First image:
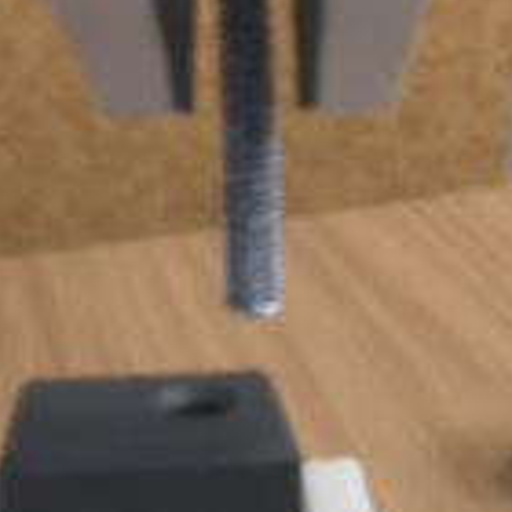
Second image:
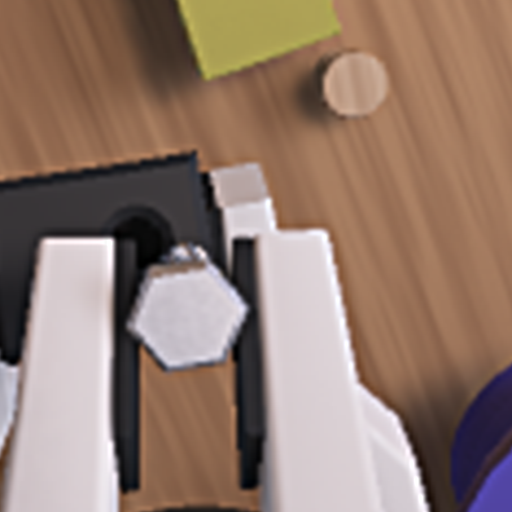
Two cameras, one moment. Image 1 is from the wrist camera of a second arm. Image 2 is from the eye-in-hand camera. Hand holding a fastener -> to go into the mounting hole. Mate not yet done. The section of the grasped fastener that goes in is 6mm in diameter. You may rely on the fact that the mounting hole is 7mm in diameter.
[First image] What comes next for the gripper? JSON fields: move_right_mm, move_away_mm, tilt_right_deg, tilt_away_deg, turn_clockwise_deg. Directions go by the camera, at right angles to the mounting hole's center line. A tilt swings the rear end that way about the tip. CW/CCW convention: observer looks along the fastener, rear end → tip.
{"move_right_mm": -6.0, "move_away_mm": 4.1, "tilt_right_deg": 0, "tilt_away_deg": 8, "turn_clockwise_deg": 0}
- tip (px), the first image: (252, 306)
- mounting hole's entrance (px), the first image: (195, 400)
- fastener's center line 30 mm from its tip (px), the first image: (243, 6)
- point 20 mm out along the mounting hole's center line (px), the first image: (190, 219)
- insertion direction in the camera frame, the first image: [0.05, 0.99, 0.13]
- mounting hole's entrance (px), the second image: (136, 242)
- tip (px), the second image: (185, 269)
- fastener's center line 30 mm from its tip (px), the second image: (186, 305)
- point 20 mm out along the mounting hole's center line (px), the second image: (129, 236)
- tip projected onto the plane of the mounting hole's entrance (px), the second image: (185, 270)
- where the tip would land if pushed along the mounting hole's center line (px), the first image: (253, 413)
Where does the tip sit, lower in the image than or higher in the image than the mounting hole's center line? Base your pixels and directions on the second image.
lower
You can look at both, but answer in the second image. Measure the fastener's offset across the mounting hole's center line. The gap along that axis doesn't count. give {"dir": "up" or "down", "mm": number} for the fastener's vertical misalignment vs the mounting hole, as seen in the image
{"dir": "down", "mm": 3.7}
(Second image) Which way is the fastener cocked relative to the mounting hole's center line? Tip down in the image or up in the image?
up
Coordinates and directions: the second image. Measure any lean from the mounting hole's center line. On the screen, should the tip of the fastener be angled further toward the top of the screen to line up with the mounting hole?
No
